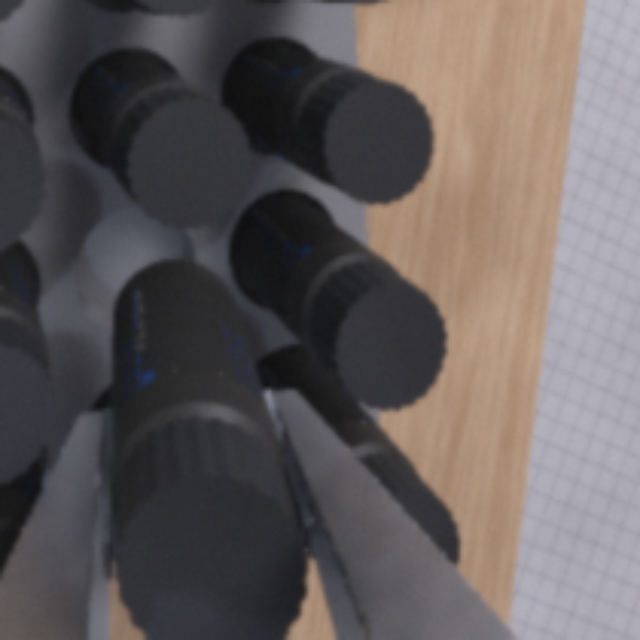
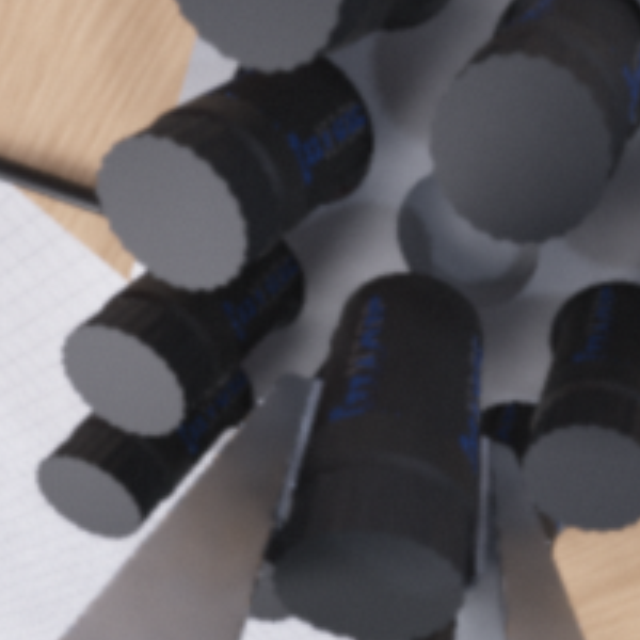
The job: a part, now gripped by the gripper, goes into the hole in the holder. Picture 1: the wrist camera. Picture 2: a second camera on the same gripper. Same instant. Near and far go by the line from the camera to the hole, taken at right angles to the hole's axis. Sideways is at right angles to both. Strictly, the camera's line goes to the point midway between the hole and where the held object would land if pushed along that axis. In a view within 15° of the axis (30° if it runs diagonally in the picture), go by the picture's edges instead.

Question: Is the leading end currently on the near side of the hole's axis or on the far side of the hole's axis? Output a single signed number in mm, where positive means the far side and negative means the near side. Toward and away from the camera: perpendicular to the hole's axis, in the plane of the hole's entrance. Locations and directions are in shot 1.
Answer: -3.9
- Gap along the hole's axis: 35.2 mm
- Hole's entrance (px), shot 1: [137, 270]
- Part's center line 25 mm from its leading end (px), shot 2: [399, 409]
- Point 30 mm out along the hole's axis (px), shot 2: [429, 301]
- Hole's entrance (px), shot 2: [467, 242]
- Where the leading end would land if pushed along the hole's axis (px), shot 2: [458, 256]
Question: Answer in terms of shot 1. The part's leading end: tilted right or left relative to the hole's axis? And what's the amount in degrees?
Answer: Right, 13 degrees
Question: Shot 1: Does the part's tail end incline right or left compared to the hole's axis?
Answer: Left
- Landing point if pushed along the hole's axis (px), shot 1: [136, 254]
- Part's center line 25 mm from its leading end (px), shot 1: [185, 388]
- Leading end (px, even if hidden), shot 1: [174, 317]
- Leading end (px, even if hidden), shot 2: [412, 329]
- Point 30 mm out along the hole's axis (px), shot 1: [169, 325]
